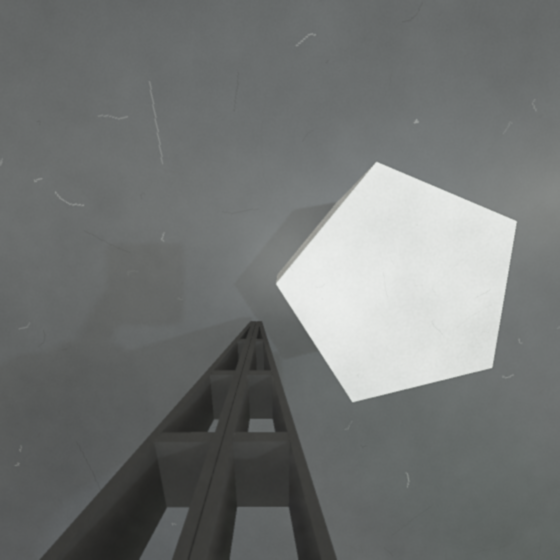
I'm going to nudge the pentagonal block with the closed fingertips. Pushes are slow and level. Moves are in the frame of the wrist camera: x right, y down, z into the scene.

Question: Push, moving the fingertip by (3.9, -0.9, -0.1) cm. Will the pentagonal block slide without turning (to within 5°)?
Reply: No.

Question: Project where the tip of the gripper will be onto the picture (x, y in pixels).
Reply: (332, 314)

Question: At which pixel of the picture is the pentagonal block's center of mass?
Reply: (372, 283)

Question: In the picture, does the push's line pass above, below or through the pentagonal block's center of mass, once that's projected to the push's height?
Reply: Below it

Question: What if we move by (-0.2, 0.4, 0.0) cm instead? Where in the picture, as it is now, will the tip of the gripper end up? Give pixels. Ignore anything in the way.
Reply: (253, 340)

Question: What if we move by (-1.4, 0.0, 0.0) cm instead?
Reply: (229, 332)

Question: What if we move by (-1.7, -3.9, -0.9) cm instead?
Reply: (218, 255)
